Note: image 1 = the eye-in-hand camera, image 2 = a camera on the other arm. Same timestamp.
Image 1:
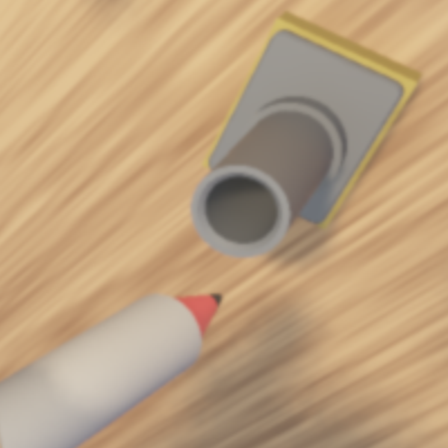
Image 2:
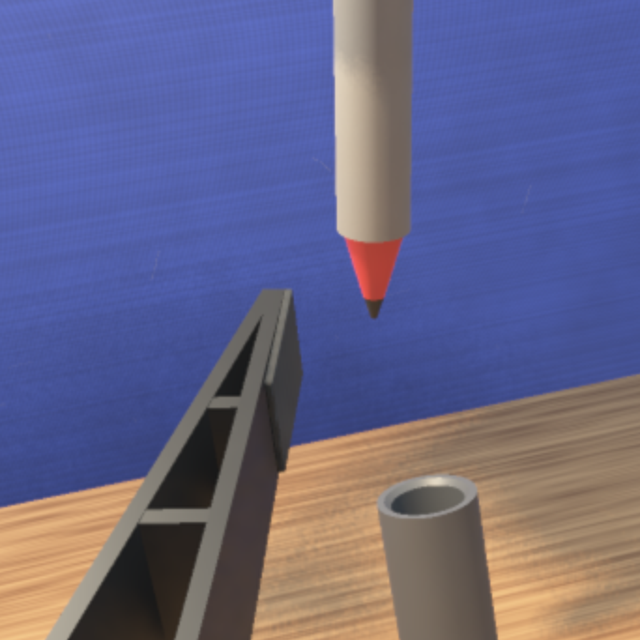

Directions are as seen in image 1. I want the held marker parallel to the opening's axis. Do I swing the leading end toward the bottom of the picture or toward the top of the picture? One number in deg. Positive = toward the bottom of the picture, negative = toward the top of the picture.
-1
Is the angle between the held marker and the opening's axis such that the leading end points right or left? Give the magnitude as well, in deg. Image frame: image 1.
12 deg right
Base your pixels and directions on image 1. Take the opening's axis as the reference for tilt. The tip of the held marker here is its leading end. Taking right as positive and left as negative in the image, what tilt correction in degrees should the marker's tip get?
-12°
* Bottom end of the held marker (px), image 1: (219,297)
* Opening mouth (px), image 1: (238,212)
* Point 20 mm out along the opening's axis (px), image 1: (212,244)
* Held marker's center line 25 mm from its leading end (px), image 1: (150,342)
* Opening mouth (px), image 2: (426,495)
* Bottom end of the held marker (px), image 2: (374,317)
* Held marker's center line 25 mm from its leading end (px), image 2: (373,208)
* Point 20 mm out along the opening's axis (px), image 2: (414,412)
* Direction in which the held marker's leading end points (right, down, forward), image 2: [-0.02, 0.90, 0.44]
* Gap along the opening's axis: 40.9 mm
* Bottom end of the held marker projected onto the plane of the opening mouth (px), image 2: (401,489)
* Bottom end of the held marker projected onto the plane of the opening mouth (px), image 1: (273,222)
